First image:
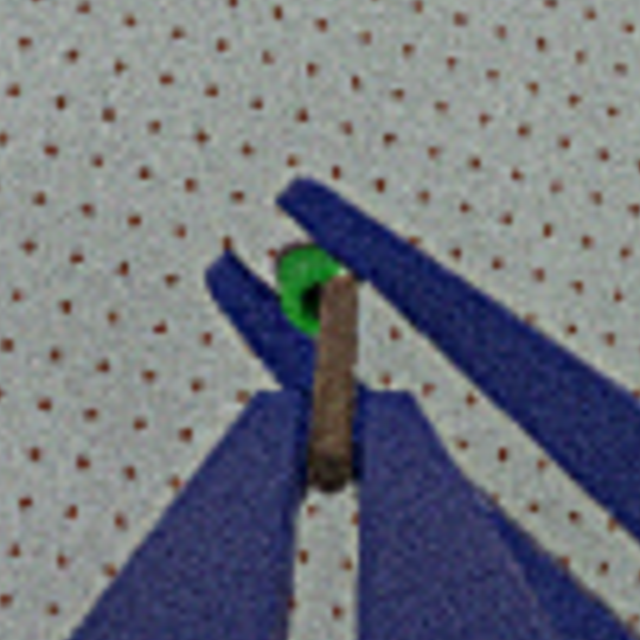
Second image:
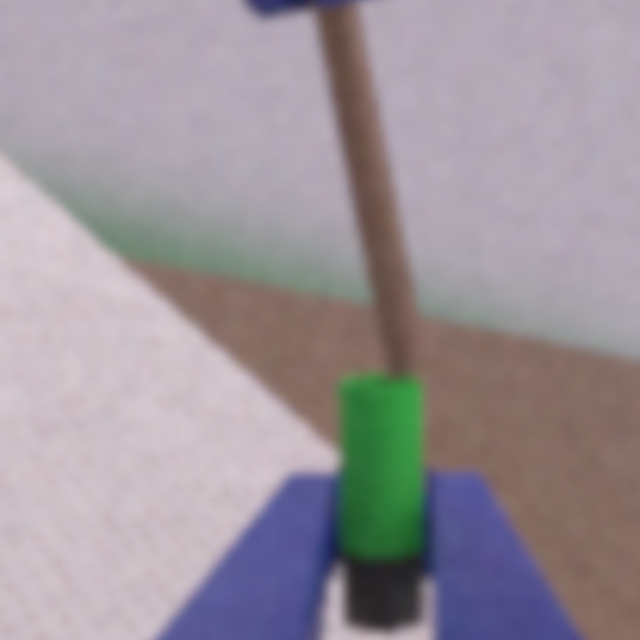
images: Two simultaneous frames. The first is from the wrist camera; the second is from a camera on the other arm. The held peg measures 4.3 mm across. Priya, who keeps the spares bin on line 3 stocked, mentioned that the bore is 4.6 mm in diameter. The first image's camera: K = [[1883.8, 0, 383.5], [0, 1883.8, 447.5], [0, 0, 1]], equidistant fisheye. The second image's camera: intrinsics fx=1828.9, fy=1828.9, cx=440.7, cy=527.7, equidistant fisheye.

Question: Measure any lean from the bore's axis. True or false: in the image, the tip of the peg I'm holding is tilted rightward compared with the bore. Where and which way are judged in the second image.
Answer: True
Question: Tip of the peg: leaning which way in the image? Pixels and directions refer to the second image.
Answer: Right
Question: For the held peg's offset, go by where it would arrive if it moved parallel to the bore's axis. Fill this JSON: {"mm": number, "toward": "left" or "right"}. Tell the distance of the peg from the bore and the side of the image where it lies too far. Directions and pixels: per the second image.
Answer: {"mm": 2.7, "toward": "right"}
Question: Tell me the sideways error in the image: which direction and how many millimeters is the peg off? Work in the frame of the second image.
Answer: Right, 2.7 mm
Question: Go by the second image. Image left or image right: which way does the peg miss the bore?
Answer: Image right
